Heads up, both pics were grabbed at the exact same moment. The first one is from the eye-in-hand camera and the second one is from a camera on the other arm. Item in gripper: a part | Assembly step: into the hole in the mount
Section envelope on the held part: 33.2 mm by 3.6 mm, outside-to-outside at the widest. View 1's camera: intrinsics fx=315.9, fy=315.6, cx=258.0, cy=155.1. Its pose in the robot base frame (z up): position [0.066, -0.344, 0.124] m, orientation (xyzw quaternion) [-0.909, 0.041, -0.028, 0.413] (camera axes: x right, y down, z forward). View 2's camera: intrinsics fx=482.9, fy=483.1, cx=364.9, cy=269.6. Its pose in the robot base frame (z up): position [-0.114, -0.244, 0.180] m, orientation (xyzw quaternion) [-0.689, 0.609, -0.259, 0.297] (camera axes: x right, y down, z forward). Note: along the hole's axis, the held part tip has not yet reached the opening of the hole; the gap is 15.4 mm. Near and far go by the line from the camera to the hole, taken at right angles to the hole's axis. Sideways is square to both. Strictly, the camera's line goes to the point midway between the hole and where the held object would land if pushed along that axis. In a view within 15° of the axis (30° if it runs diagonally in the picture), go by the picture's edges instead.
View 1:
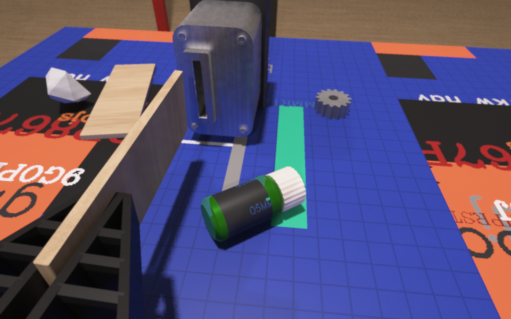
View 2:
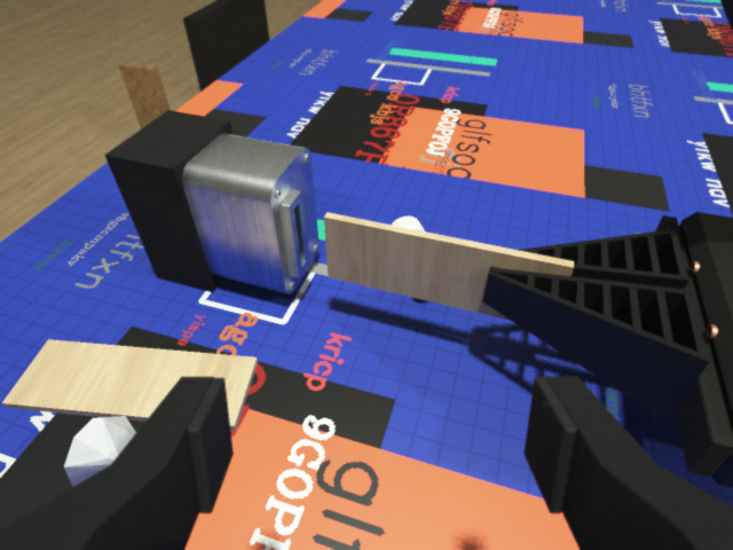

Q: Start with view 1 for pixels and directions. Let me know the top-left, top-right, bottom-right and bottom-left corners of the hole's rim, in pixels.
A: (192, 61), (200, 61), (206, 117), (199, 117)
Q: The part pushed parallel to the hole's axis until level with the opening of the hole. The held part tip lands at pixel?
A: (190, 86)
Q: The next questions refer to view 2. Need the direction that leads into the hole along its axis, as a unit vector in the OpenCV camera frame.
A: [-0.94, -0.22, 0.24]
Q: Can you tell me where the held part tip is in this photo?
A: (327, 246)
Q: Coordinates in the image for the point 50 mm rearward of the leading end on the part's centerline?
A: (439, 270)
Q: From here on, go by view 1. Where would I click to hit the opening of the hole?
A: (199, 91)
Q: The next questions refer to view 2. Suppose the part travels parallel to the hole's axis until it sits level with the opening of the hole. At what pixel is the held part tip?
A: (295, 239)
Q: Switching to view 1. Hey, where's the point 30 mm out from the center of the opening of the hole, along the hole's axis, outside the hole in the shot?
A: (183, 123)
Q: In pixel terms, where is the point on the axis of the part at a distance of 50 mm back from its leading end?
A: (141, 170)
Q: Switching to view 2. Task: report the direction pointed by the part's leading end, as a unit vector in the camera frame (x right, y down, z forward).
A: [-0.94, -0.21, 0.26]
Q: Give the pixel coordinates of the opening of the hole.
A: (300, 236)
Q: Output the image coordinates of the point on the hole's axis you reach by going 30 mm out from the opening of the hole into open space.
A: (362, 250)
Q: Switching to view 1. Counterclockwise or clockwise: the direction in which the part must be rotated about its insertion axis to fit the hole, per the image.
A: counterclockwise
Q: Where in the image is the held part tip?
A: (181, 101)
